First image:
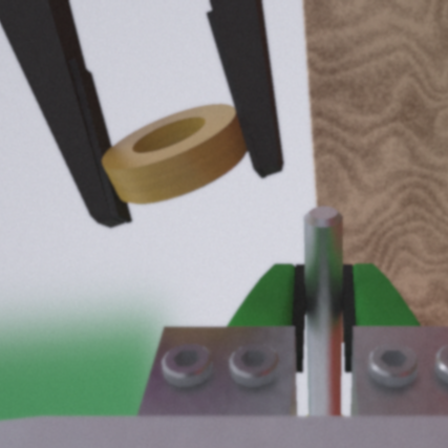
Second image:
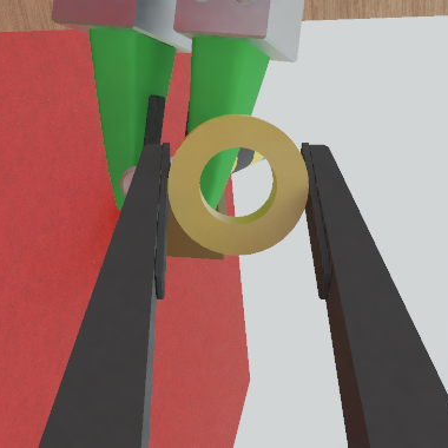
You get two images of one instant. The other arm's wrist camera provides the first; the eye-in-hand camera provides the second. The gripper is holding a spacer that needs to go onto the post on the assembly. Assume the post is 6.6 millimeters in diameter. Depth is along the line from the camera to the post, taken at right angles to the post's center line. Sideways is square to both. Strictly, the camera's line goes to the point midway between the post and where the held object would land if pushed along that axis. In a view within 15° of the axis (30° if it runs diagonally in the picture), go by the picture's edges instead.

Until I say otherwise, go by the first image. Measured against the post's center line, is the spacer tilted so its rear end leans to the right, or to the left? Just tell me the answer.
Left
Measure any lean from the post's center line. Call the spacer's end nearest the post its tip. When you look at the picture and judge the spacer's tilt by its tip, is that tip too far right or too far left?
The tip is too far right.
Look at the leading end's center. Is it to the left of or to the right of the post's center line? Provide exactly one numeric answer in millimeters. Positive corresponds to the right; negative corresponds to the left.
-21.2
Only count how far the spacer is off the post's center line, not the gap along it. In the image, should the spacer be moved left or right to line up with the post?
Right
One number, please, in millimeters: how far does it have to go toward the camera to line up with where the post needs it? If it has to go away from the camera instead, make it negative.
-2.7 mm
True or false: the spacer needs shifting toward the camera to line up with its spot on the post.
False
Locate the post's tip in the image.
(323, 212)
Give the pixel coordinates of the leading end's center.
(184, 169)
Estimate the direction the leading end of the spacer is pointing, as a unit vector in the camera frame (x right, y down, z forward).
[0.30, 0.81, 0.51]
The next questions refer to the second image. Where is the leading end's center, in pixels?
(236, 180)
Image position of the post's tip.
(134, 185)
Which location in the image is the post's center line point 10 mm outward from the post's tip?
(111, 192)
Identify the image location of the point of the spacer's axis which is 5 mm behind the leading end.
(237, 185)
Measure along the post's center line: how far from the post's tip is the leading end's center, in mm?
9.9 mm
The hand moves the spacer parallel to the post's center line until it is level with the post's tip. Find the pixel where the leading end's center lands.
(249, 173)
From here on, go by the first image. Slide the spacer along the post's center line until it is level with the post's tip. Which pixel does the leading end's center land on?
(192, 227)
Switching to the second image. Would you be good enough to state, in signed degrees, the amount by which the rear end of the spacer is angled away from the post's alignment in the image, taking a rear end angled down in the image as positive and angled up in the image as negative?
+7°
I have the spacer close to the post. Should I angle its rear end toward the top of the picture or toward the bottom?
Top
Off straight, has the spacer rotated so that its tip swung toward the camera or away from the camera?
Away from the camera
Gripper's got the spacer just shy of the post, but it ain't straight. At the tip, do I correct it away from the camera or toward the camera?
Toward
